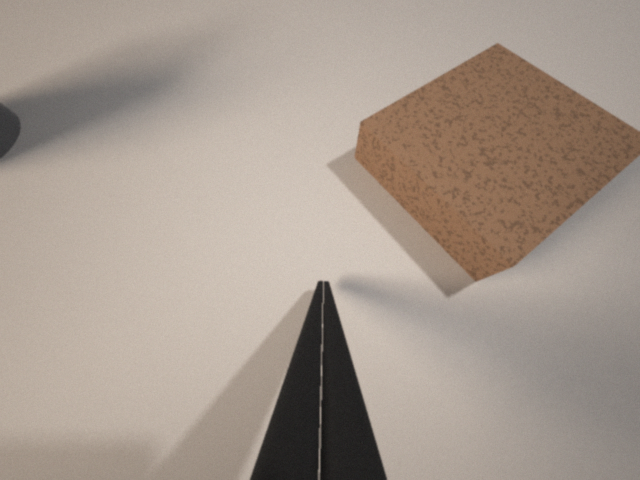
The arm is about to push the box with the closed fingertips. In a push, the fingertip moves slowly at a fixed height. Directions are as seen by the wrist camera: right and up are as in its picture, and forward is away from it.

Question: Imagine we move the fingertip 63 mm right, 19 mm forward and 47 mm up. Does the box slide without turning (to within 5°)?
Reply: Yes

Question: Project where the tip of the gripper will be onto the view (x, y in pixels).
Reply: (446, 185)

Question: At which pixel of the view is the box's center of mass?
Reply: (487, 150)

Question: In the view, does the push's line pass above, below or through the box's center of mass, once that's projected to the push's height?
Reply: Through it

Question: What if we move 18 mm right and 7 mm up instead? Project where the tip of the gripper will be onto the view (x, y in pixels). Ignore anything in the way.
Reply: (365, 269)

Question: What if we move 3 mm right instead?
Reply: (331, 285)
